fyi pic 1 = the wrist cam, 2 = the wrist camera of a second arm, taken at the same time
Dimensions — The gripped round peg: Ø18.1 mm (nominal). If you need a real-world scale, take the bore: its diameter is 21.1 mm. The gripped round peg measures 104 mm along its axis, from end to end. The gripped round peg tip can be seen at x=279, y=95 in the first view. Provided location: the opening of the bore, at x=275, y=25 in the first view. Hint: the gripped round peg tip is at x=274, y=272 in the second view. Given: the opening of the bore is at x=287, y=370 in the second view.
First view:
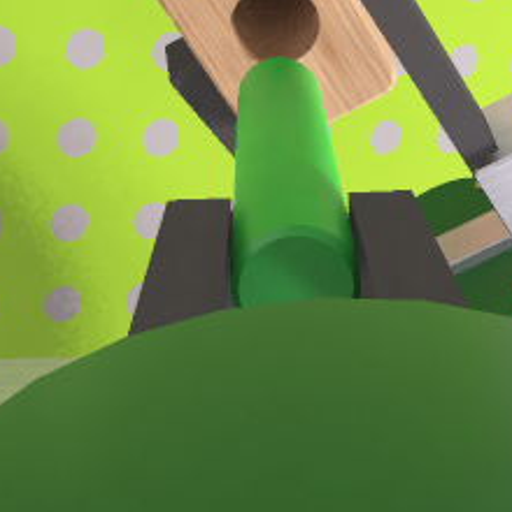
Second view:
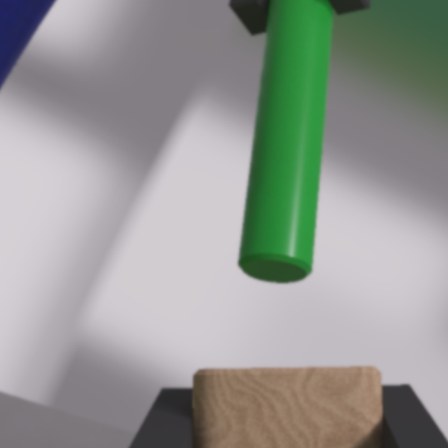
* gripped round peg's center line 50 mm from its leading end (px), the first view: x=285, y=166
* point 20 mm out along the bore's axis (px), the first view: x=277, y=62
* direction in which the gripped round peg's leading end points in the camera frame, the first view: [-0.02, -0.25, 0.97]
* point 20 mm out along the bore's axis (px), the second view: x=286, y=289
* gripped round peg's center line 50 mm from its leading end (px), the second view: x=292, y=96
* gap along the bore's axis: 23 mm
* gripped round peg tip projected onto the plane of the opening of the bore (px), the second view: x=275, y=370
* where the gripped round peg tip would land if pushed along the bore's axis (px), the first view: x=276, y=49

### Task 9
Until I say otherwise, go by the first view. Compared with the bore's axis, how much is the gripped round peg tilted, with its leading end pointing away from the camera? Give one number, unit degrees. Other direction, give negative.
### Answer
13

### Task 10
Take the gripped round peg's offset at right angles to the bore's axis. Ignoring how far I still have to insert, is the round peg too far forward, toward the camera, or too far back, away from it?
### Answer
It's too far back.

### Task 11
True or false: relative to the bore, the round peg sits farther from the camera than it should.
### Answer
True
